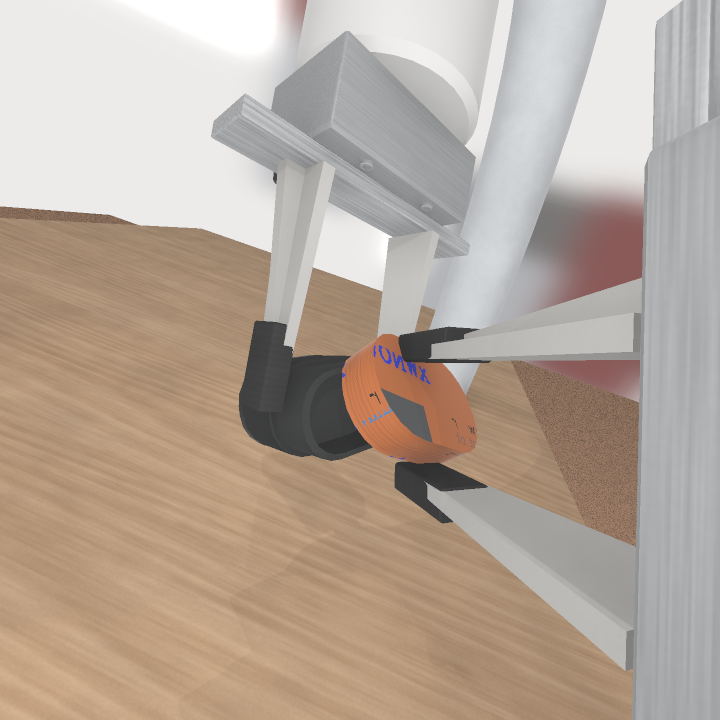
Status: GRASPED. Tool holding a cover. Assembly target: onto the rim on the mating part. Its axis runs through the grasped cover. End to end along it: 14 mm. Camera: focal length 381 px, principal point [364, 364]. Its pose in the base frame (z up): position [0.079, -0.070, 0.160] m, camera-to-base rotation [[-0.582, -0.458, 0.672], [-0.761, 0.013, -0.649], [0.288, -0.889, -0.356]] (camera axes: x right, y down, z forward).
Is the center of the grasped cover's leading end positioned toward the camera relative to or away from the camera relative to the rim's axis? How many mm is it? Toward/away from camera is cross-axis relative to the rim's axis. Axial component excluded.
Away, 5.5 mm
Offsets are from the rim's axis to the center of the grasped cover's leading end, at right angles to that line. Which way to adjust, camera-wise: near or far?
Near.
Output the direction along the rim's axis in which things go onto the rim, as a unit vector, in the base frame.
[0.90, 0.03, -0.44]
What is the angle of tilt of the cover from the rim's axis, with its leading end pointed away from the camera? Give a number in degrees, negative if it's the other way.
-5
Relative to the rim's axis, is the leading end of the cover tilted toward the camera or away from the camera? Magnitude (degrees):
Toward, 5°
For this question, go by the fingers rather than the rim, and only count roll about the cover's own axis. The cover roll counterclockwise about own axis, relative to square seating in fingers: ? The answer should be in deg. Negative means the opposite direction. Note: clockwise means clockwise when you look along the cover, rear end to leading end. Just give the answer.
-20
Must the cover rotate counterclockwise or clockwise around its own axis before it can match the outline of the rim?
Counterclockwise
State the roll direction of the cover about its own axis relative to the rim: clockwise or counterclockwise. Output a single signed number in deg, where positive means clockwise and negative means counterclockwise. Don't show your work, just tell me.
26
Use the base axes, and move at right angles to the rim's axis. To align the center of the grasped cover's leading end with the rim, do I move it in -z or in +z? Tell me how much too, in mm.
-z, 0.5 mm
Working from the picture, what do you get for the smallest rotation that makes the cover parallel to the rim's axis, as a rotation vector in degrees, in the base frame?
[-4, -29, -10]
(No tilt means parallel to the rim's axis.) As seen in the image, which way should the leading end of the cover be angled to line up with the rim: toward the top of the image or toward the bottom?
top
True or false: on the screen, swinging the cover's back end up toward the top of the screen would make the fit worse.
True
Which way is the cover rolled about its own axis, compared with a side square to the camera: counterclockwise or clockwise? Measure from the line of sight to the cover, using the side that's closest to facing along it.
Clockwise
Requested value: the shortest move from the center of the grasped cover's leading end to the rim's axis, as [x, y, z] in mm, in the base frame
[-0.4, 5.7, -0.5]
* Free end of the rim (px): [358, 408]
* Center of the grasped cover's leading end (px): [398, 410]
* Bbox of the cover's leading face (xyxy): [341, 354, 444, 466]
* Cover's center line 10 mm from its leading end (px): [420, 398]
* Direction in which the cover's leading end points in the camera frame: [-0.71, 0.47, 0.53]
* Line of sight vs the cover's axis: 59°
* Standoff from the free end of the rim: 14.5 mm
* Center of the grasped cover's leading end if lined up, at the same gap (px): [386, 413]
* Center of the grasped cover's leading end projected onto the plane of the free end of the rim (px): [370, 405]
